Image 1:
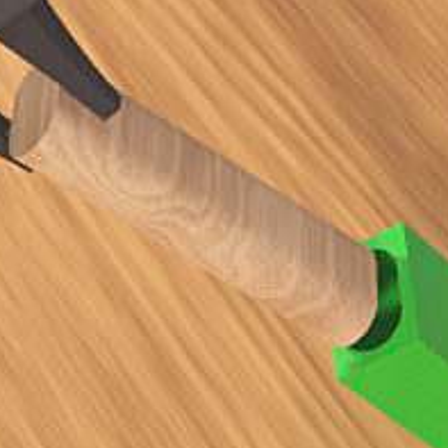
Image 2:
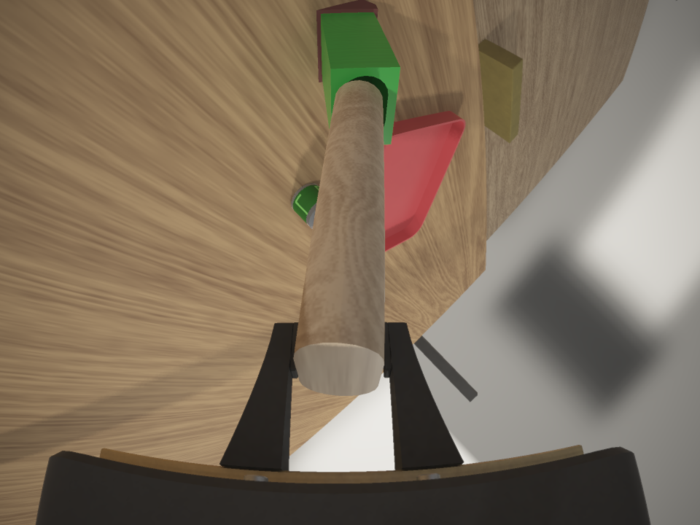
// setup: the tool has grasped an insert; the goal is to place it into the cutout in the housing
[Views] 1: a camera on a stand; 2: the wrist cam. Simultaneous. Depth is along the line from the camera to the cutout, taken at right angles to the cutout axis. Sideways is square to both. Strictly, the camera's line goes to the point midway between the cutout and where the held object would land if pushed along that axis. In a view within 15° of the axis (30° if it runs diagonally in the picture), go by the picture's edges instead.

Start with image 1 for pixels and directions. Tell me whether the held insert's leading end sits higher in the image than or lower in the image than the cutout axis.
Lower
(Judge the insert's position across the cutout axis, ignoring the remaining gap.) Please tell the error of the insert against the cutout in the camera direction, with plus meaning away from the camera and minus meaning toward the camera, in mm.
+2.1 mm
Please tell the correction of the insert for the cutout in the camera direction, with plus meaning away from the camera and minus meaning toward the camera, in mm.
-2.1 mm
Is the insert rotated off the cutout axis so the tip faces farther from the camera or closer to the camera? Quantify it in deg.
Closer, 10.0°
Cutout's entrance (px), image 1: [369, 299]
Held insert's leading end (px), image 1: [352, 296]
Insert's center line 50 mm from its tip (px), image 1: [239, 227]
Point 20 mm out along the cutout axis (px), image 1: [335, 272]
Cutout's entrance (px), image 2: [363, 109]
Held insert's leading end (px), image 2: [358, 115]
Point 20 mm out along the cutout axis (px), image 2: [369, 133]
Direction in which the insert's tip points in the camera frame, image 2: [0.05, -0.79, 0.61]
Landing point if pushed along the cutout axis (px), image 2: [356, 109]
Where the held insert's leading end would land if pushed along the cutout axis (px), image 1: [361, 303]
